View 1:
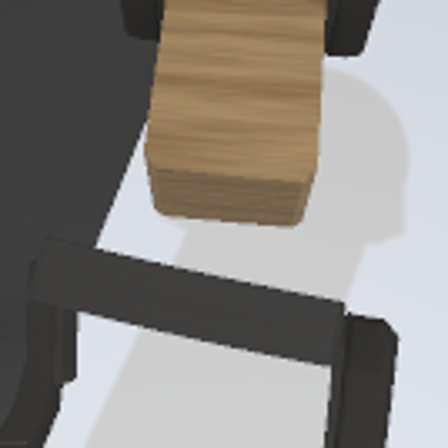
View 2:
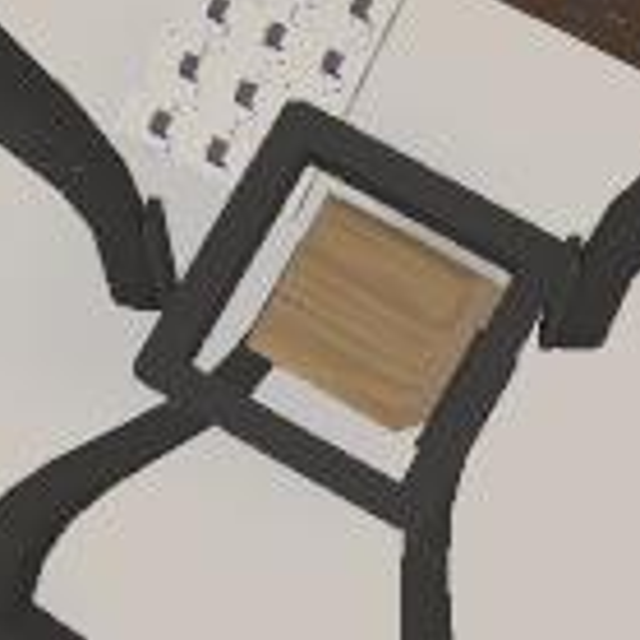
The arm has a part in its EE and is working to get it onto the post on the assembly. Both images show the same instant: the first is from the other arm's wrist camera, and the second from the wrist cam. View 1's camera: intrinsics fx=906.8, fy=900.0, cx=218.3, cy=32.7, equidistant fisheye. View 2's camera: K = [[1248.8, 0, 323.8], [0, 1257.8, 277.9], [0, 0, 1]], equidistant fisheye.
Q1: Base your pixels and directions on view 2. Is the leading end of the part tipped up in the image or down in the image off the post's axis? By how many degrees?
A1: Down, 7°
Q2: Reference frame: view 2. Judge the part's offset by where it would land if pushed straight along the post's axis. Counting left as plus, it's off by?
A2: -2 mm
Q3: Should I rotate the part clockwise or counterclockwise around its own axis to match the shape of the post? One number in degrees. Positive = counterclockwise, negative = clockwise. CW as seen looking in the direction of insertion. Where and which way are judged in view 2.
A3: -1
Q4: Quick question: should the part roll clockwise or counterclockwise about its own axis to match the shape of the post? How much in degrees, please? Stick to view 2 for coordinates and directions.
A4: Clockwise, 1°
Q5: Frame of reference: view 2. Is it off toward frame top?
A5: No
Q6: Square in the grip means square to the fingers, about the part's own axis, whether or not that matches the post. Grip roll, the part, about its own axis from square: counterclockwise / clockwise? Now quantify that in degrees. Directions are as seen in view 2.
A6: Clockwise, 24°
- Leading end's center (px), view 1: [201, 278]
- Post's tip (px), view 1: [227, 200]
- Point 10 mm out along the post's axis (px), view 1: [221, 265]
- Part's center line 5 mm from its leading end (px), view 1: [193, 313]
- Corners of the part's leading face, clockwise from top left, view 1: [40, 234], [348, 302], [325, 309], [95, 259]
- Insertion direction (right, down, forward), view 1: [0.10, -0.86, 0.51]
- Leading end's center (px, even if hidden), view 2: [353, 321]
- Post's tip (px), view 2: [358, 310]
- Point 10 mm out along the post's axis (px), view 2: [341, 308]
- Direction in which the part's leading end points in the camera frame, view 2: [0.03, 0.18, 0.98]
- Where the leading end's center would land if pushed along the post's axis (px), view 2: [373, 323]
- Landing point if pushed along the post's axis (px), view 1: [210, 197]
